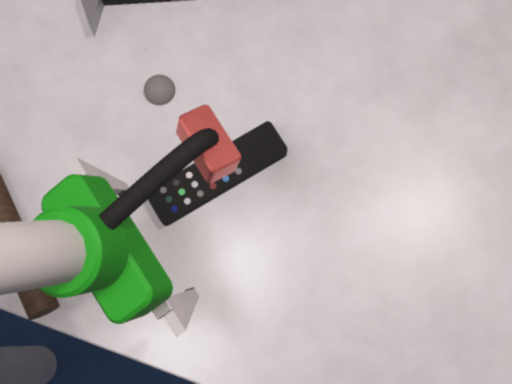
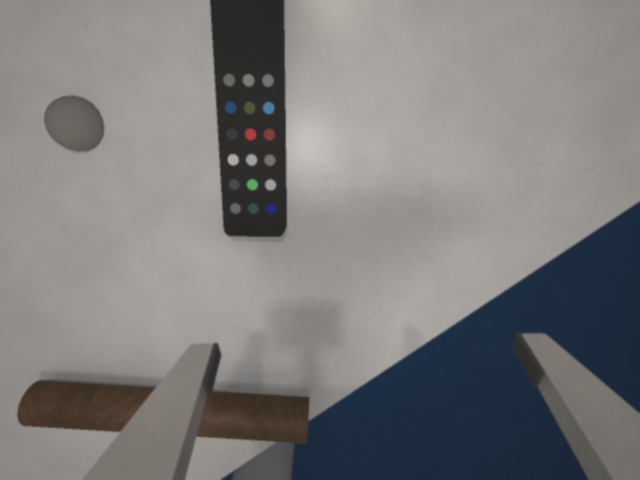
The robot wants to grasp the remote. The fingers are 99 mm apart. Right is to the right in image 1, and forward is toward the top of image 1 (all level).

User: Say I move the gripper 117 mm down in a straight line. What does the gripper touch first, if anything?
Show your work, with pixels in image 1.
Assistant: Path of the gripper's tip: (159, 240) to (176, 257)
Height above the table: 147 mm to 30 mm
Nothing is in the way.
Answer: Nothing
